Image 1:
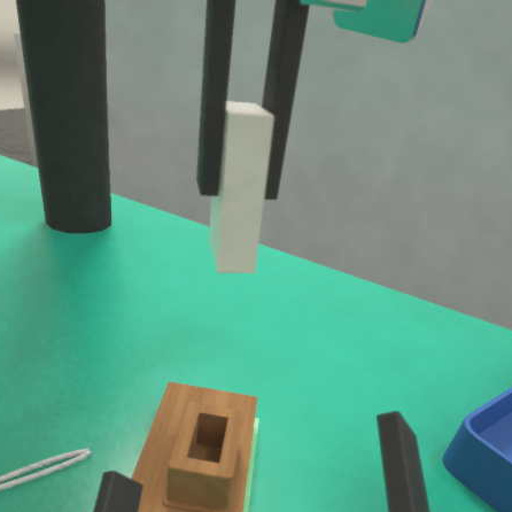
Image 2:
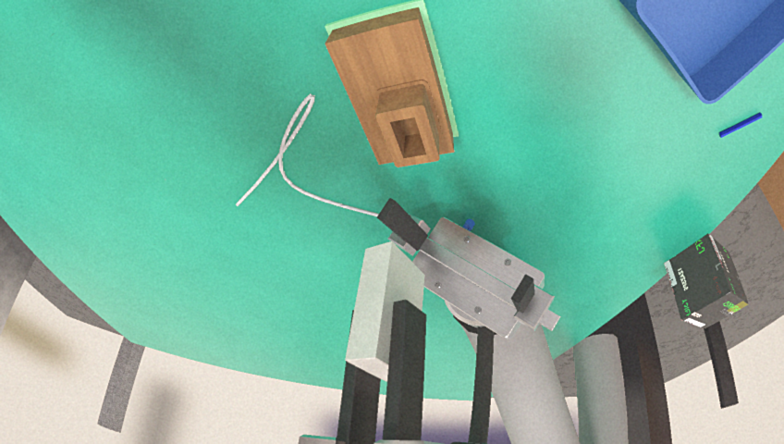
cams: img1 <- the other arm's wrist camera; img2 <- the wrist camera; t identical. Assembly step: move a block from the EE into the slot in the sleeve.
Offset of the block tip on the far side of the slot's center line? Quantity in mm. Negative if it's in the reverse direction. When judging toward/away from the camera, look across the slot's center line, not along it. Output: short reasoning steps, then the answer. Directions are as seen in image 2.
Image 2: tip at (396, 261), slot at (408, 138)
Image 1: tip at (230, 257), slot at (208, 436)
Let g be the gap along the axis, d the offset away from image 2's camera, and s the offset to the right in image 2
s ≈ -1.5 mm
In image 2 it looks 45.0 mm out along the axis: 0.63 g + 0.78 d = 45.0
In image 1 it looks 55.6 mm out along the axis: 0.68 g - 0.67 d - 0.29 s = 55.6
Solving: g = 76.8 mm, d = -4.4 mm
=> -4.4
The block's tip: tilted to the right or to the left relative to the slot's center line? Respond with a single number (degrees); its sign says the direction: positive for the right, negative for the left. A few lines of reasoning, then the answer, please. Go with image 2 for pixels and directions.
Tip at (396, 261)
30 mm back along its center line: (386, 336)
If it were straight, that would be at (389, 337)
The difference has a component of 3.4 px to the left
At about 3.03 px/mm, that's 3.4 / 3.03 = 1.1 mm
Its back end leans asin(1.1 / 30) = 2° that way, so its tip points to the right
=> 2
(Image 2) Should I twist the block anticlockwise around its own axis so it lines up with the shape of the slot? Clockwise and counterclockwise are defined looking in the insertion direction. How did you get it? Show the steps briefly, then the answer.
Across its tip, its midline runs from (383, 265) to (409, 258)
Matched to the slot, that would run from (382, 262) to (411, 260)
So it's rolled about 16° anticlockwise
=> no
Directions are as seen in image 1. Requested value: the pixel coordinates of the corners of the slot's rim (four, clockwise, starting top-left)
(199, 412), (228, 417), (219, 463), (186, 457)
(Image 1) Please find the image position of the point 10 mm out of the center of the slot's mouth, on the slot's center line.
(210, 418)
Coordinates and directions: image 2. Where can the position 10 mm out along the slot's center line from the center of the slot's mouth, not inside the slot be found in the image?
(408, 151)
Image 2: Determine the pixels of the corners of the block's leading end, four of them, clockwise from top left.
(365, 248), (392, 240), (424, 274), (400, 280)
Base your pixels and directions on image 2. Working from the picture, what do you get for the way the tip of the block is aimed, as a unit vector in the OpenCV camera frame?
[0.12, -0.77, 0.63]
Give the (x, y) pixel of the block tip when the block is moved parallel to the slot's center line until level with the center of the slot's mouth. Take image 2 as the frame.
(406, 131)
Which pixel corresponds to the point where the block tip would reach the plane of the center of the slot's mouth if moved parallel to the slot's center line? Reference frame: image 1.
(210, 428)
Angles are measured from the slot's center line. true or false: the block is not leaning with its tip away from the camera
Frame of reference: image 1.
true
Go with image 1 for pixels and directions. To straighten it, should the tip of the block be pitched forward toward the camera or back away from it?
The tip should be pitched back away from the camera.
